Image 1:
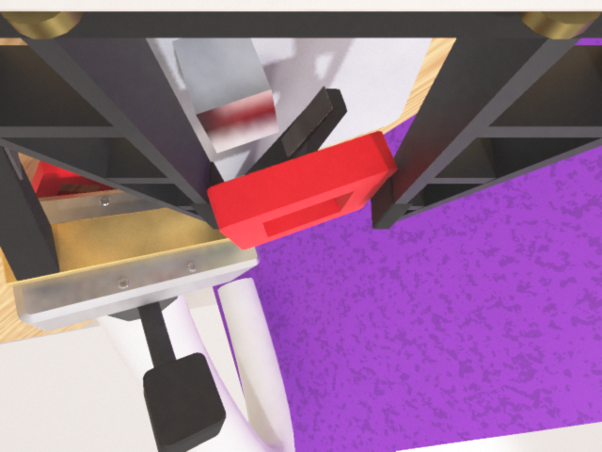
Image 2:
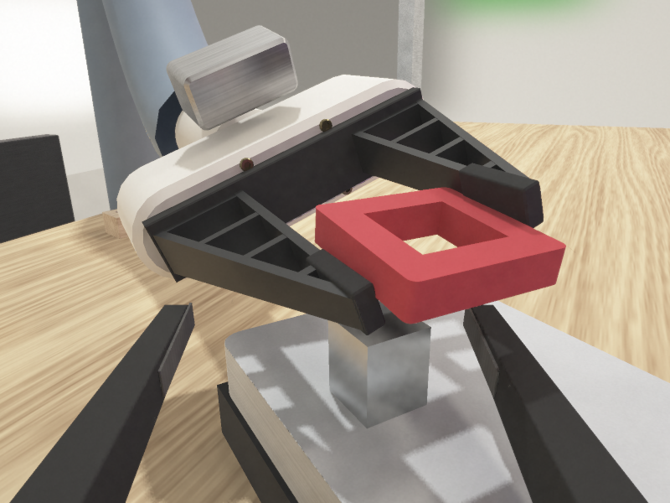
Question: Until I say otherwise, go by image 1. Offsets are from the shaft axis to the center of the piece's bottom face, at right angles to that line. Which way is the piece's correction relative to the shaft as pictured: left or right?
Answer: Left
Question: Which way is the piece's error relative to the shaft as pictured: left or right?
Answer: Right
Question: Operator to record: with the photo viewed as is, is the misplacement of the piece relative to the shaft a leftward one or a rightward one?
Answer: Rightward
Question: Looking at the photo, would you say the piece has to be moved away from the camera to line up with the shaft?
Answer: No
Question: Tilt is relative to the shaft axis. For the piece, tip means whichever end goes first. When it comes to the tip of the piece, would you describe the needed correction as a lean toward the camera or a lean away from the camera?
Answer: Away
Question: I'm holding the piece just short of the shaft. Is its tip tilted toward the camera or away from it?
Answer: Toward the camera.
